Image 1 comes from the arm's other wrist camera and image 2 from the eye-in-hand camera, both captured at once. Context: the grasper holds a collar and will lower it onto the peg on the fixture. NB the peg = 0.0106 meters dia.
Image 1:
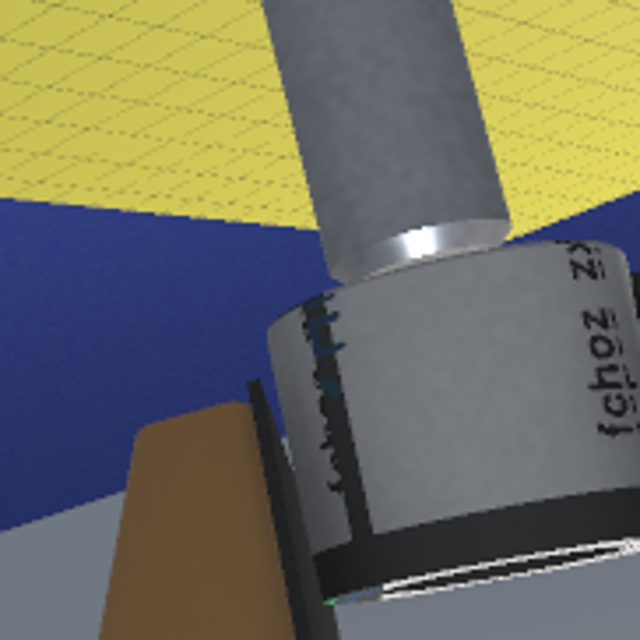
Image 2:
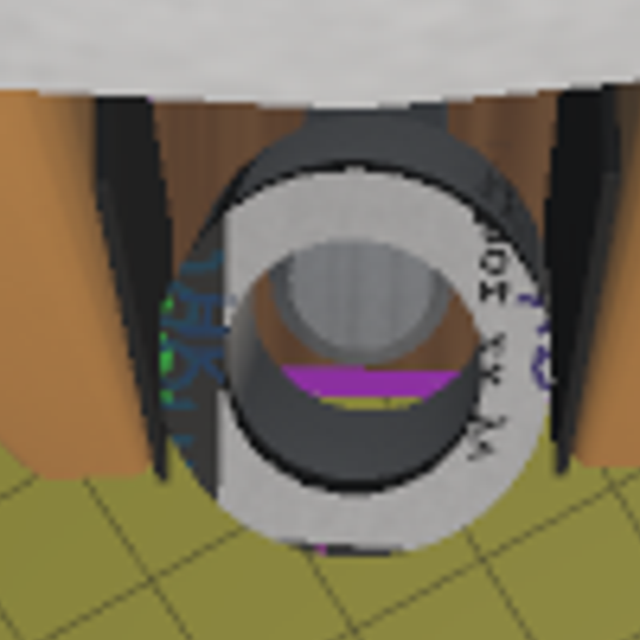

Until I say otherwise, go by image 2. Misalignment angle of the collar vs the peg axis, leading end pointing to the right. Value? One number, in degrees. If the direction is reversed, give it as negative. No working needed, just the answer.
2
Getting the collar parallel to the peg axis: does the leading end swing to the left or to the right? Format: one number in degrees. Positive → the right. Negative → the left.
-2
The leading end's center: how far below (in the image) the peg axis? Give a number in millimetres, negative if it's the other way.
0.6
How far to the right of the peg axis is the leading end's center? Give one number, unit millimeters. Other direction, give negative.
0.5
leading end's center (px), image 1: (440,294)
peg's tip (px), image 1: (425,270)
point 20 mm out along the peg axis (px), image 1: (513,611)
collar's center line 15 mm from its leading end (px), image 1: (497,550)
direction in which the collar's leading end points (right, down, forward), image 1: [-0.17, -0.97, 0.17]
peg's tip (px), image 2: (361,279)
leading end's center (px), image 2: (369,295)
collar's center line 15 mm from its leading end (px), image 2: (354,363)
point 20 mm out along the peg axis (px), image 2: (352,370)
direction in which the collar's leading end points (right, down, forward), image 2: [0.07, -0.37, 0.93]
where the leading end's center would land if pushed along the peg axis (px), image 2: (370,289)
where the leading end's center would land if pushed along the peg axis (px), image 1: (434,269)
